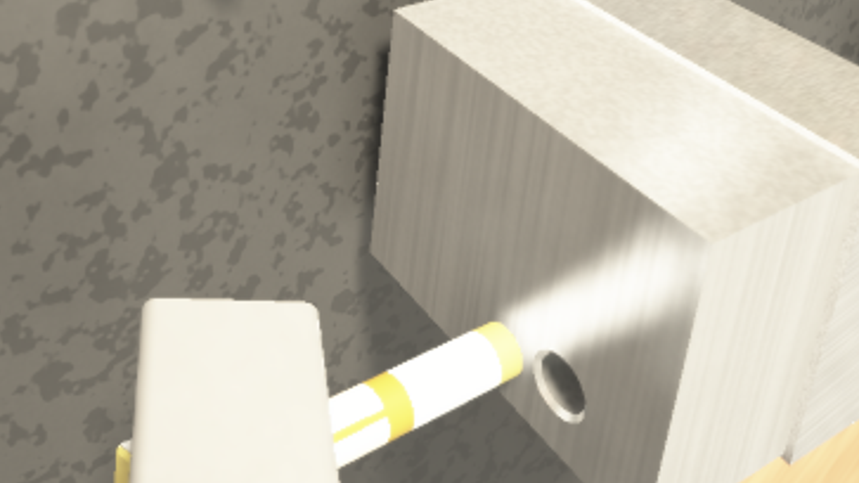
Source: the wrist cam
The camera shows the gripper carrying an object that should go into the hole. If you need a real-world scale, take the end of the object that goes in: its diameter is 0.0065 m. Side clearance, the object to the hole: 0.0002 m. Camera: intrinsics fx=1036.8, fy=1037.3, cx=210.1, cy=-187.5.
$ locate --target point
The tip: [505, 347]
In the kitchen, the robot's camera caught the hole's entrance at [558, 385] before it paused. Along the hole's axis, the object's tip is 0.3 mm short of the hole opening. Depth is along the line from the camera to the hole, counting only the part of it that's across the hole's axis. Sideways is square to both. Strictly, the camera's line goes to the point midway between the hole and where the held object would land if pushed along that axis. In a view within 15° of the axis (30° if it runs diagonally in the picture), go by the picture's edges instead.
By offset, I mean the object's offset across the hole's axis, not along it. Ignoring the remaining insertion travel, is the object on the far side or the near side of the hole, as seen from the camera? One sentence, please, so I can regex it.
It is on the far side.
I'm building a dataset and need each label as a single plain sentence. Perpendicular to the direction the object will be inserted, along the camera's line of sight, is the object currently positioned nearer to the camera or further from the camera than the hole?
It is positioned further from the camera.
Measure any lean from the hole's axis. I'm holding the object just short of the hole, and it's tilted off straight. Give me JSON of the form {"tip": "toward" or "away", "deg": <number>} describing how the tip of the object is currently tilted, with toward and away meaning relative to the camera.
{"tip": "away", "deg": 3}
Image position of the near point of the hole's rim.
[573, 378]
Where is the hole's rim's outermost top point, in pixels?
[543, 356]
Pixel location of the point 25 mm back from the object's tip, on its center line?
[347, 426]
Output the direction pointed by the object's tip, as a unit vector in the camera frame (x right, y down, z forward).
[0.86, -0.10, 0.50]
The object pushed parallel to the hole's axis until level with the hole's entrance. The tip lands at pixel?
[507, 346]
